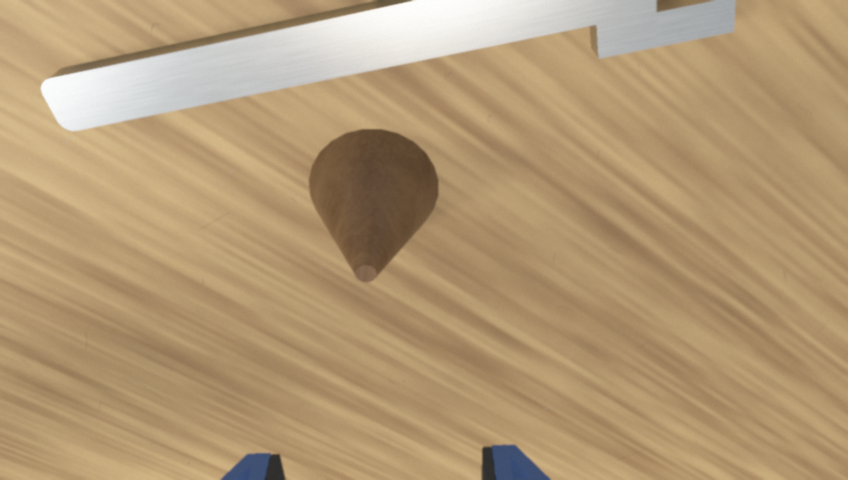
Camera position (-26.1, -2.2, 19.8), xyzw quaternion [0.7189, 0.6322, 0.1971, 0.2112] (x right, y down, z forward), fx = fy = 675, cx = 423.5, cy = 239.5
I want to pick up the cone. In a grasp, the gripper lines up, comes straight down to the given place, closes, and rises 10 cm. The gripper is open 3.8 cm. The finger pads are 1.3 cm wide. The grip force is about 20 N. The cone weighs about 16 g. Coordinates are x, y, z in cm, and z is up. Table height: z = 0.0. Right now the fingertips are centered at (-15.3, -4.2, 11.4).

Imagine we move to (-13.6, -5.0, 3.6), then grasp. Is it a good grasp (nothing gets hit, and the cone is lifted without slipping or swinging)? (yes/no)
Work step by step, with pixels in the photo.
Open fingertips: (313, 295) and (438, 291)
Their height above the table: 3.6 cm
Way in: clear.
Between the pads: nothing. They close 0.3 cm to the side of it.
Answer: no
